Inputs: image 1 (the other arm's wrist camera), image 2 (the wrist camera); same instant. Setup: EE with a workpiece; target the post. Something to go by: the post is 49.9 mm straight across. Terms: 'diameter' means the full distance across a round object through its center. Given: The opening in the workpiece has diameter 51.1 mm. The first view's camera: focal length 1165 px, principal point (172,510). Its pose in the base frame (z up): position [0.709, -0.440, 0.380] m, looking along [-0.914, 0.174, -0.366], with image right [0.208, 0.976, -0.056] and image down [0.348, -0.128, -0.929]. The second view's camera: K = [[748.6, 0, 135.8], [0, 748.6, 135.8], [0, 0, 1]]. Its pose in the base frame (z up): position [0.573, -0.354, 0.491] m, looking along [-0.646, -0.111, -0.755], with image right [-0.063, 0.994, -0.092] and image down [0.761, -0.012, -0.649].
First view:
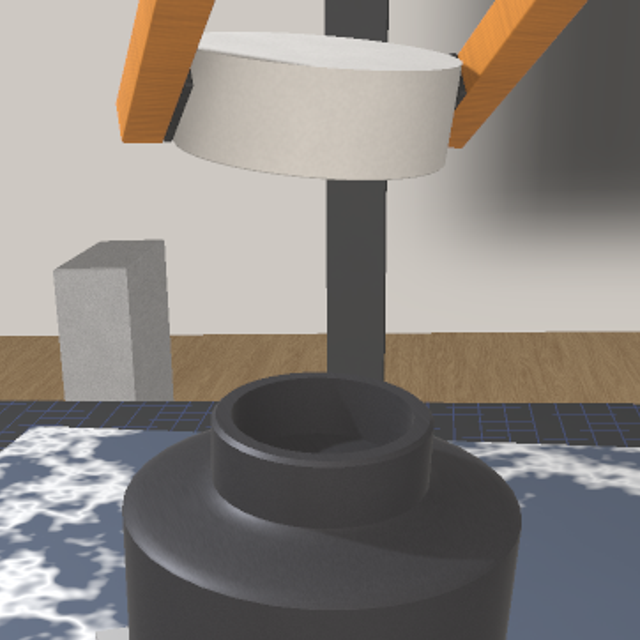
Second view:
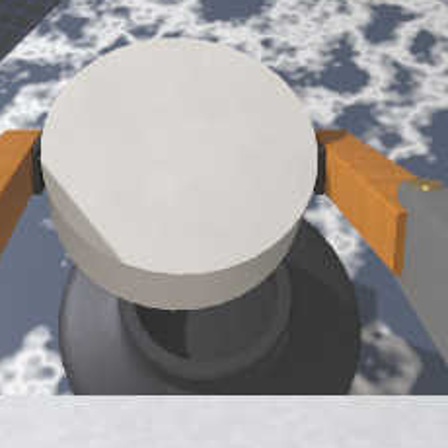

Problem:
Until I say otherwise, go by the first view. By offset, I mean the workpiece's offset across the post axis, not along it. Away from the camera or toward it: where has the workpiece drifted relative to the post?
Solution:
Toward it
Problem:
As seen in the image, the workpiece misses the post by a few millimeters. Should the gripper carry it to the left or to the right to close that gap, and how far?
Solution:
To the right, 5 mm
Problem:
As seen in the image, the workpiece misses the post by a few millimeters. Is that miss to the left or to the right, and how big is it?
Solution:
To the left, 5 mm
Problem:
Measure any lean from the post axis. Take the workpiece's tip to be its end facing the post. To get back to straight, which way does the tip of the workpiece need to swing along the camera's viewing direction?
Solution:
Away from the camera
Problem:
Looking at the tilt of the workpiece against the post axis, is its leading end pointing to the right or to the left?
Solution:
Left
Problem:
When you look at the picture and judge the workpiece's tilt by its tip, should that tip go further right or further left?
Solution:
The tip should go further right.
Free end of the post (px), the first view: (321,413)
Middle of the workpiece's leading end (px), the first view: (307,149)
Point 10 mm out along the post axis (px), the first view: (323,371)
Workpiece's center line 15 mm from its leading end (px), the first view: (317,70)
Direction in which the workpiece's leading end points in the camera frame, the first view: [-0.06, 0.88, 0.47]
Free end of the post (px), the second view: (204,289)
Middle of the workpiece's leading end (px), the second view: (175,190)
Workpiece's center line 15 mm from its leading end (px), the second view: (177,154)
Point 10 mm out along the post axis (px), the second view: (203,275)
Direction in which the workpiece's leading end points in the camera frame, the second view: [0.01, 0.54, 0.84]
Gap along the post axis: 58 mm
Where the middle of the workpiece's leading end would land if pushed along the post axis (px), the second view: (186,288)
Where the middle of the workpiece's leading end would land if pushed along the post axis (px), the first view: (300,415)
